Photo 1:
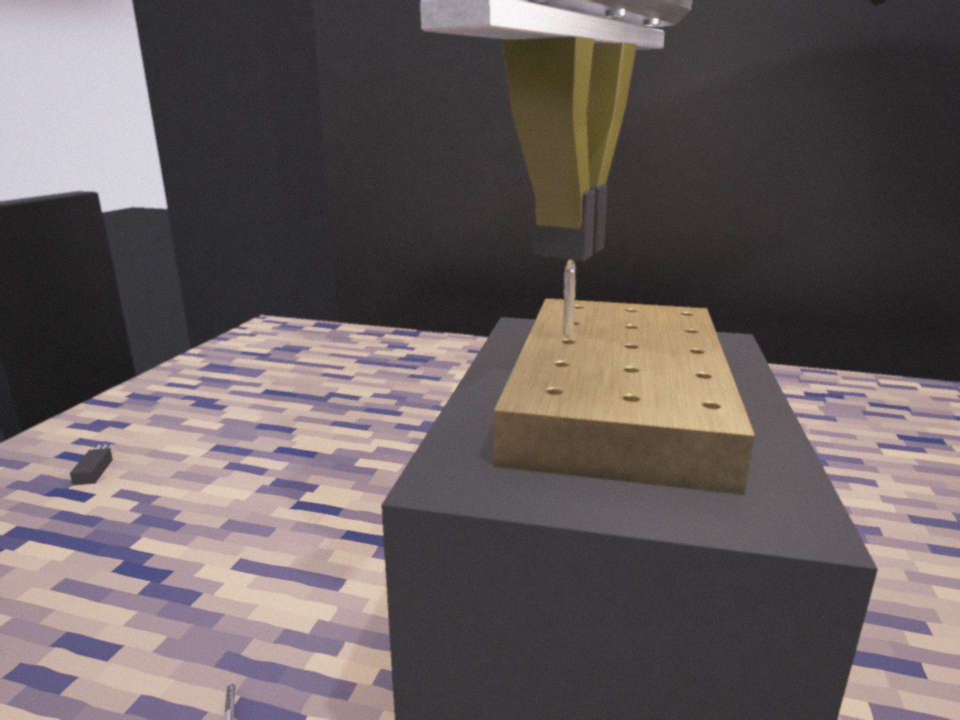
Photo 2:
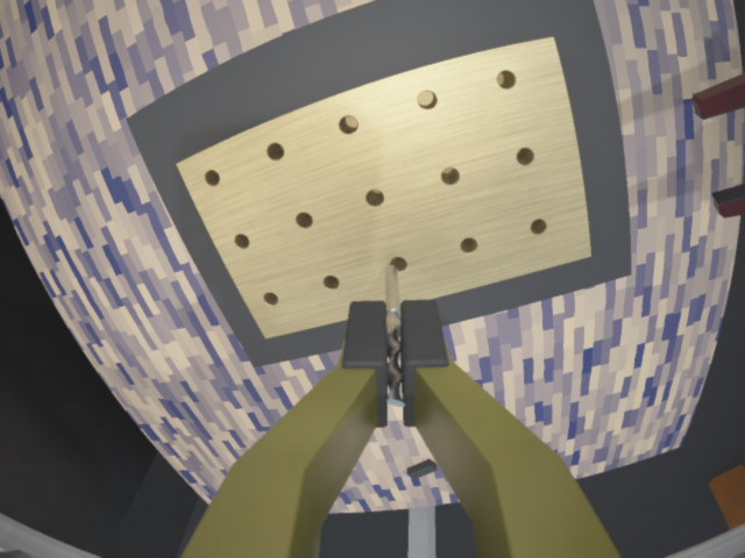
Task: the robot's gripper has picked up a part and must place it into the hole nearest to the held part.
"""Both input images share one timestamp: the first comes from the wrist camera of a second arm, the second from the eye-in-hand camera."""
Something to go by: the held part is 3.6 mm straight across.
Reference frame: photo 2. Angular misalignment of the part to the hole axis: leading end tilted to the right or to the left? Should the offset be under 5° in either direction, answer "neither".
neither
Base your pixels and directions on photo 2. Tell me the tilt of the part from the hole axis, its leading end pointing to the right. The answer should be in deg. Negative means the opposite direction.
-2.6
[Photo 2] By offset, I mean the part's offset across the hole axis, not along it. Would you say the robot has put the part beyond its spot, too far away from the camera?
Yes
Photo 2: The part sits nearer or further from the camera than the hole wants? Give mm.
Further, 1 mm.
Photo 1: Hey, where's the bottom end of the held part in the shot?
[568, 334]
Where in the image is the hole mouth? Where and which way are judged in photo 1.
[568, 341]
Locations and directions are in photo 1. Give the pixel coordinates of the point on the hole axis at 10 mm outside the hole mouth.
[569, 313]
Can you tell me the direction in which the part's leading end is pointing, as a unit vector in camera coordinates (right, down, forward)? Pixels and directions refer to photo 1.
[0.02, 0.92, 0.39]
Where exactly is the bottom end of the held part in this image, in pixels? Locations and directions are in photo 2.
[391, 270]
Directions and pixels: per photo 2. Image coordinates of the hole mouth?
[398, 264]
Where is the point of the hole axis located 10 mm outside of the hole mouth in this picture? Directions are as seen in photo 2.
[397, 281]
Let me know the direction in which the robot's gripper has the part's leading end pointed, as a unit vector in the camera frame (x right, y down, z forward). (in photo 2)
[0.03, -0.48, 0.87]
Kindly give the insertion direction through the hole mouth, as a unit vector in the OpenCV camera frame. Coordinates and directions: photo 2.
[0.07, -0.48, 0.87]
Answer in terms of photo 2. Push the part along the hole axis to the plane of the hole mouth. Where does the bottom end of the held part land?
[391, 267]
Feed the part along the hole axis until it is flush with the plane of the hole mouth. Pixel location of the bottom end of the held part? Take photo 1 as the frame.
[567, 339]
